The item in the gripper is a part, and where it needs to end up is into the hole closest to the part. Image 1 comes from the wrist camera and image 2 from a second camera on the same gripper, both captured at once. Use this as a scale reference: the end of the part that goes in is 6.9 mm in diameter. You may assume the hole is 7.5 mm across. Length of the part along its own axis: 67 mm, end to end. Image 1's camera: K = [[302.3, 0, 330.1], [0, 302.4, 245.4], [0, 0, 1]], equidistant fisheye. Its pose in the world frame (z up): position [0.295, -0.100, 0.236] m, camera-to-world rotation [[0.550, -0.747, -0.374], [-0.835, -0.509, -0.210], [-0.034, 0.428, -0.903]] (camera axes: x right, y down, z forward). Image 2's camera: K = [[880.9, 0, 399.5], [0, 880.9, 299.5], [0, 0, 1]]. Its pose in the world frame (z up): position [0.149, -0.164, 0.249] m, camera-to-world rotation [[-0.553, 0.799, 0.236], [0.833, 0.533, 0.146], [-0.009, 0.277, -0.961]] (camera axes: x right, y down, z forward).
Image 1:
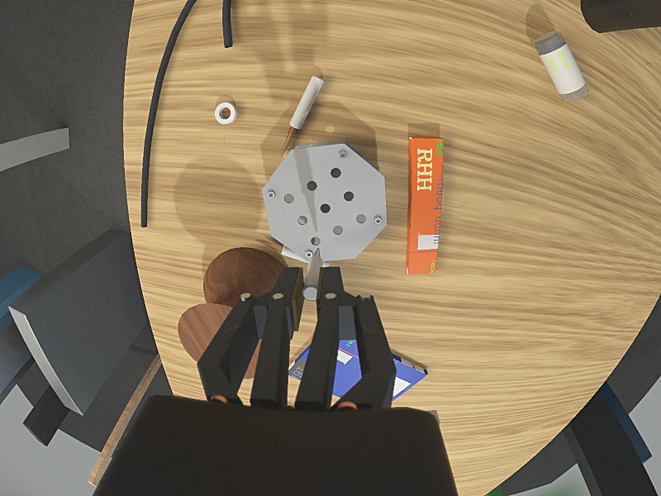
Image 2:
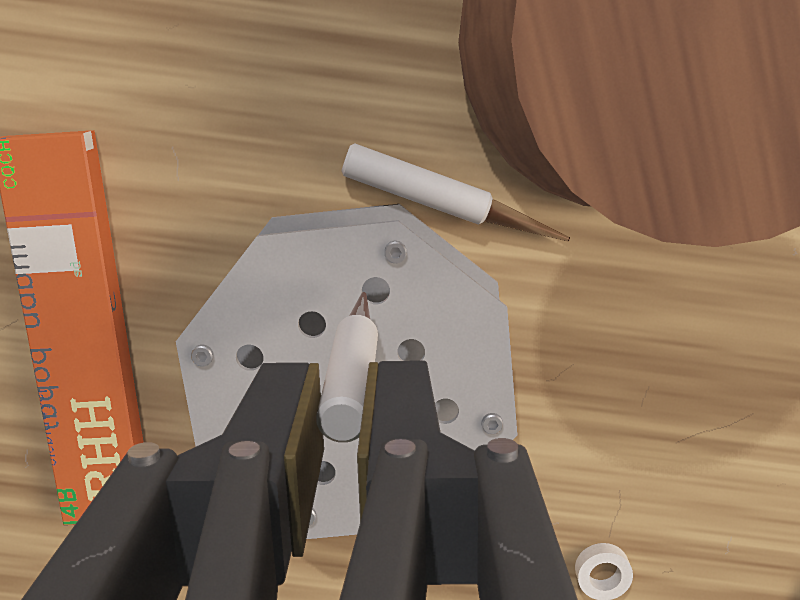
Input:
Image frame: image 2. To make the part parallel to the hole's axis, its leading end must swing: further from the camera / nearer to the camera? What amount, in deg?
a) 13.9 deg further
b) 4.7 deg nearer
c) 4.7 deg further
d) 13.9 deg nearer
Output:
c
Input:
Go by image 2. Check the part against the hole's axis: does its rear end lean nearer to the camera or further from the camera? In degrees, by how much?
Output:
4.7 deg further
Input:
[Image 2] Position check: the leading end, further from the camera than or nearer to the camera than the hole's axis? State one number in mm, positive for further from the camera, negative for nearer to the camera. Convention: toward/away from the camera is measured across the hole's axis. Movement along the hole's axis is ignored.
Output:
-1.1
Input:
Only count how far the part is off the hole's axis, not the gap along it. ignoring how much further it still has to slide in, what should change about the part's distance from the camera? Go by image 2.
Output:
make it farther
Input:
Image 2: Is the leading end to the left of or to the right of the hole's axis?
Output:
left
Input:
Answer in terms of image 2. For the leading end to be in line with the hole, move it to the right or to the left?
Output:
right
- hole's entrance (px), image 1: [315, 241]
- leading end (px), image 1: [318, 248]
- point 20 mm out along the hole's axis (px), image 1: [313, 253]
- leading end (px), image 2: [363, 294]
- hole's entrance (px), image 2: [375, 290]
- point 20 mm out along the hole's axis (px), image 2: [372, 313]
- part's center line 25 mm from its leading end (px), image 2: [357, 333]
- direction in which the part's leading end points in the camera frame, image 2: [0.02, -0.35, 0.94]
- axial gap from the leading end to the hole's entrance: 9.0 mm
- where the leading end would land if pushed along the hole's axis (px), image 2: [365, 285]
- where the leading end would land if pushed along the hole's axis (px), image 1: [319, 243]
